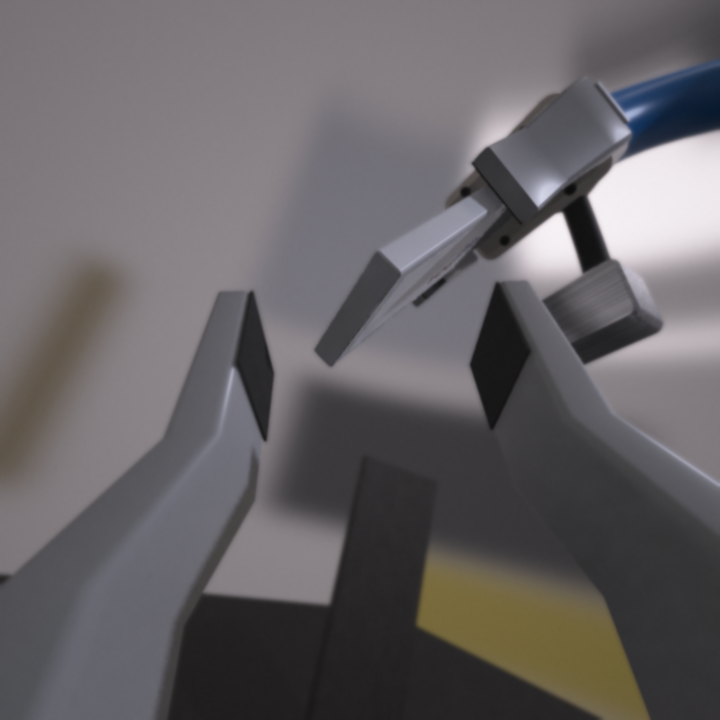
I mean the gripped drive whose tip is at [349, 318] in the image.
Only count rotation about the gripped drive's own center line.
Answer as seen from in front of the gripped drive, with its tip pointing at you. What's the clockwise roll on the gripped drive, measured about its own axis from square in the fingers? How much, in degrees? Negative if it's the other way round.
-7.6
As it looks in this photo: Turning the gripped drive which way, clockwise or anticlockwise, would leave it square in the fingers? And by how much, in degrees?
Clockwise, 7.6°
